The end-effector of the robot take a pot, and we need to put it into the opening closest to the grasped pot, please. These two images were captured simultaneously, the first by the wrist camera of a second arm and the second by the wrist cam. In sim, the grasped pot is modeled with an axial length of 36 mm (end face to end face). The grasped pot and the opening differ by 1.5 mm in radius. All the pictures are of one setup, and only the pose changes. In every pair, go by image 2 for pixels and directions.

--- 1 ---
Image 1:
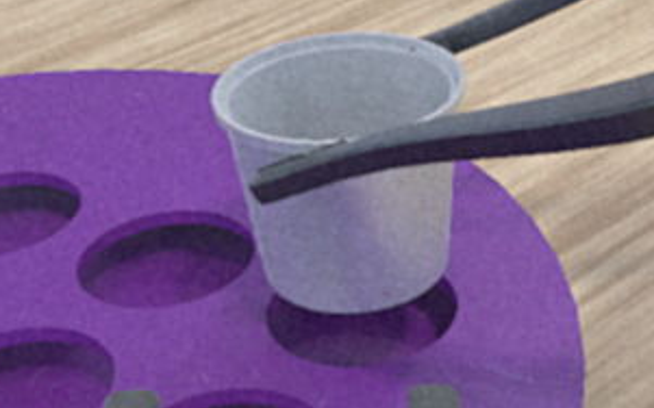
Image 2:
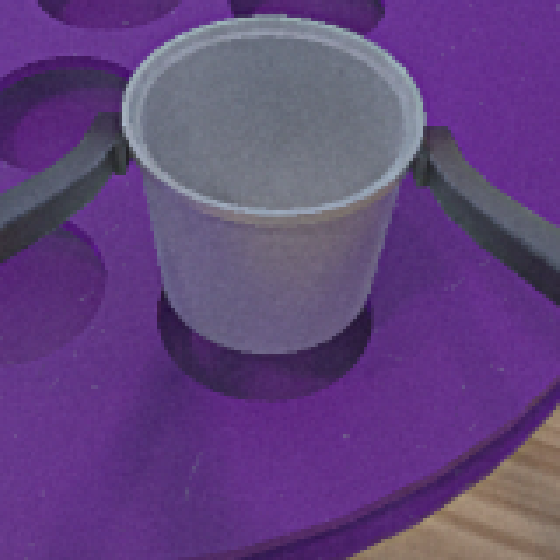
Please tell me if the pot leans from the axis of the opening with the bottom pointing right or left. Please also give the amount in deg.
0°
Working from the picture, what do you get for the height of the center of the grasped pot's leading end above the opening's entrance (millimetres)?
11.2

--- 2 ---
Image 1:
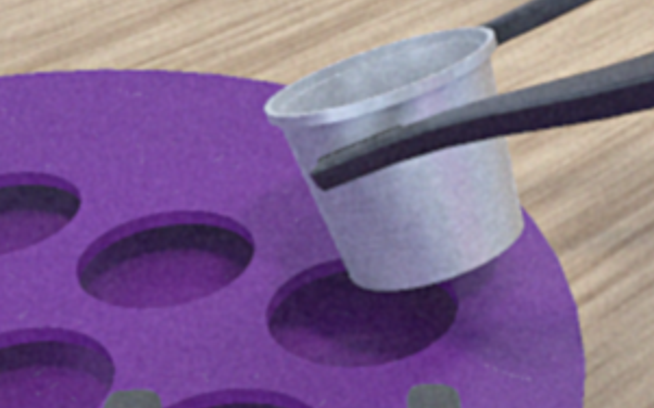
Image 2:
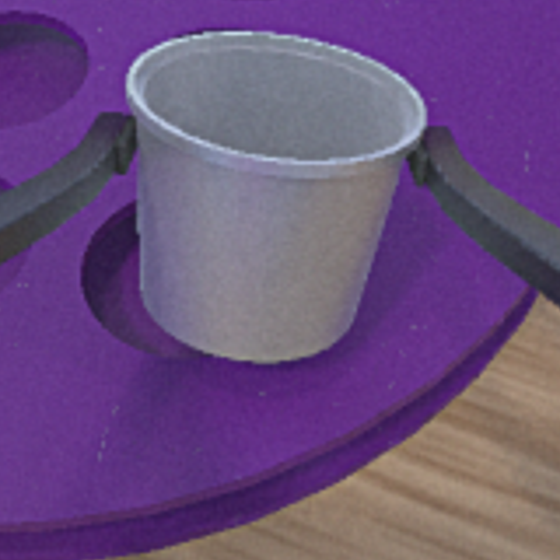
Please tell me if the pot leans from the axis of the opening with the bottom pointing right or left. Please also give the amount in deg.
7° left
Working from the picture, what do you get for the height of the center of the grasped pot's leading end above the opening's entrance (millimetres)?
9.3

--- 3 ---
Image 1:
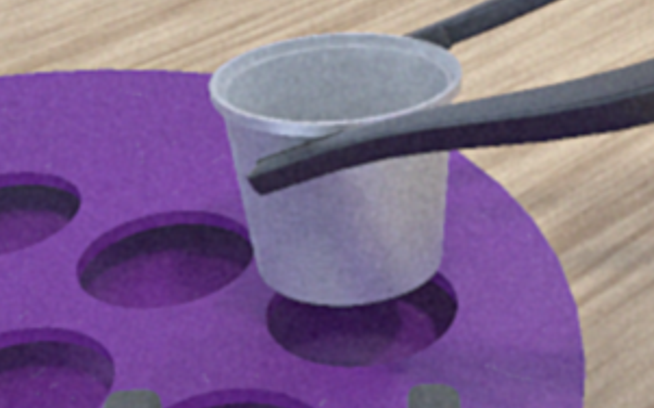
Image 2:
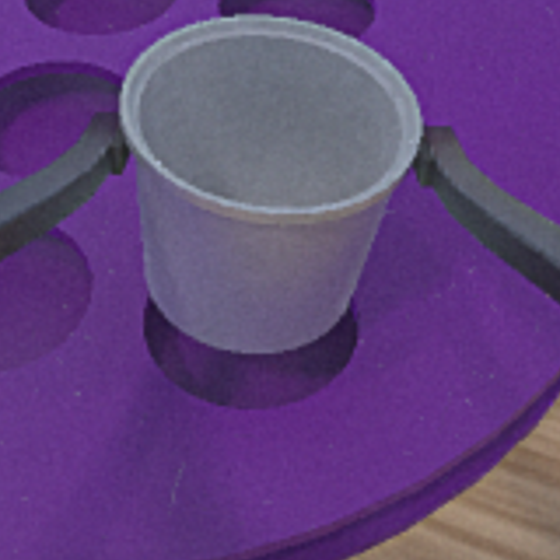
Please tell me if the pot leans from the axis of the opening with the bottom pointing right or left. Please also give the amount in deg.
4° left
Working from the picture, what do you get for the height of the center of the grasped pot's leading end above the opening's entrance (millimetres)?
11.8

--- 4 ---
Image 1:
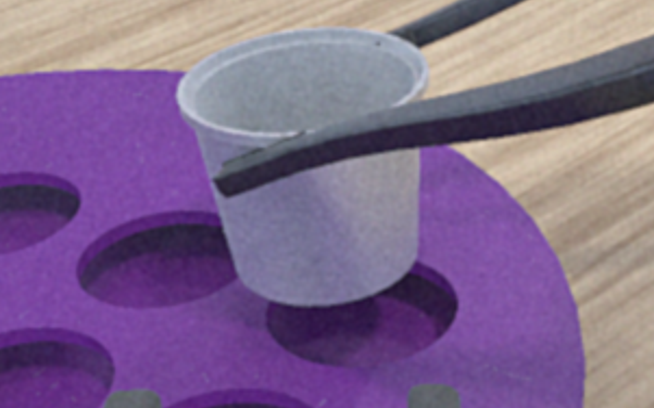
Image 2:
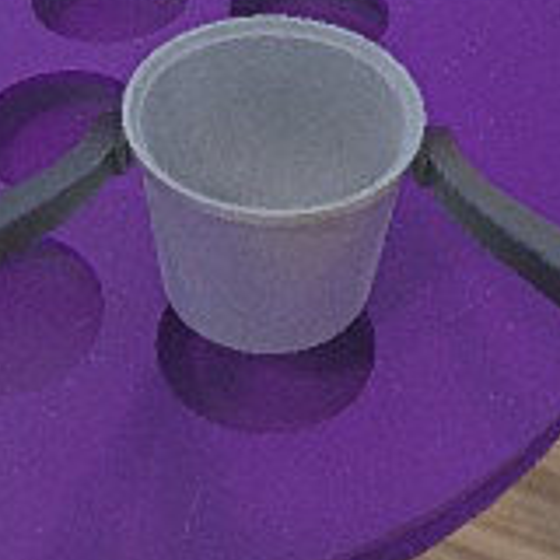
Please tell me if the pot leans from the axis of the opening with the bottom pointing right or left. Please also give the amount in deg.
0°
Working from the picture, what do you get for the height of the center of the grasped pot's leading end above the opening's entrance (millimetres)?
11.6

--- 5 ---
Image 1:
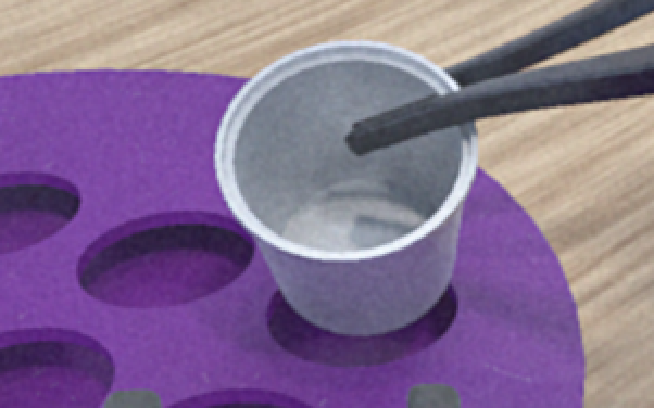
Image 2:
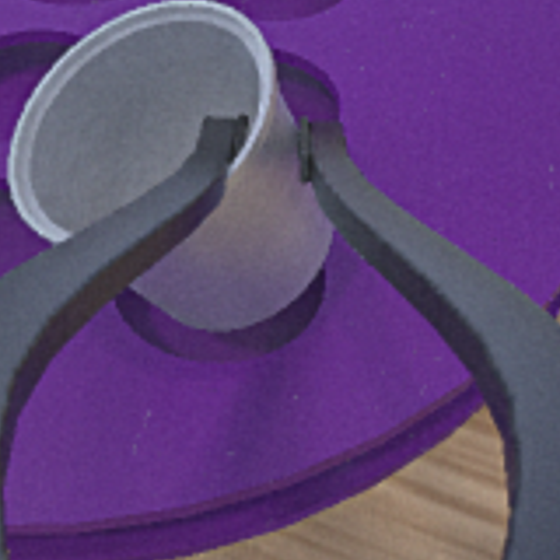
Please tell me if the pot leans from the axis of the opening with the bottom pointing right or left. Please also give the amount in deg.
25° right
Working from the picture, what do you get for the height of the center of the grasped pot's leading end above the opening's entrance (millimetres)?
10.3
